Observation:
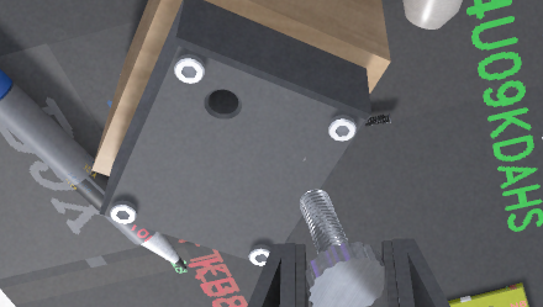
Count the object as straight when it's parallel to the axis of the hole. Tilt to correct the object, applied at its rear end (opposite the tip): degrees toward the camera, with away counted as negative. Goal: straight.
-2°

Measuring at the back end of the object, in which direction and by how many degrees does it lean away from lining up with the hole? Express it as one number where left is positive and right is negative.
-14°

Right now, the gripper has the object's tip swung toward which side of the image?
Left

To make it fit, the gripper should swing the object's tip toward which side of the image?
Right

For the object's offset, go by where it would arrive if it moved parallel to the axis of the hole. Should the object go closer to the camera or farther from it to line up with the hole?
Farther

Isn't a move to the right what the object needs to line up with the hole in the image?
No

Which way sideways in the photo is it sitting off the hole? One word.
right

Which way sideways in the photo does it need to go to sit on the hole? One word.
left
